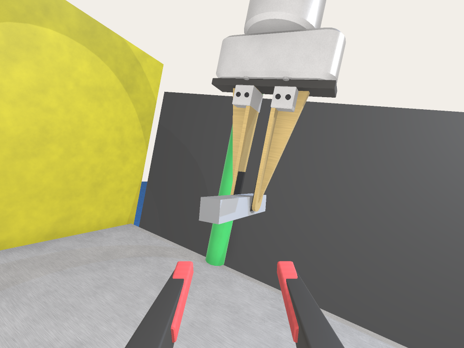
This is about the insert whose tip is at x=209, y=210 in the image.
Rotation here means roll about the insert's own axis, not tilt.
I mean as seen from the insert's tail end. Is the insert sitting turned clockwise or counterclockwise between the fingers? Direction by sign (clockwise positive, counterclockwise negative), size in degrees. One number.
+9
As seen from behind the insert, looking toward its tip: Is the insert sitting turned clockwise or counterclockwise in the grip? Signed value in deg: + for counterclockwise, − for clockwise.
-9
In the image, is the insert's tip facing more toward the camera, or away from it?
toward
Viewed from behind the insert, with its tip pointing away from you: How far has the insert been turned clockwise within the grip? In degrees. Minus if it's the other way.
+9
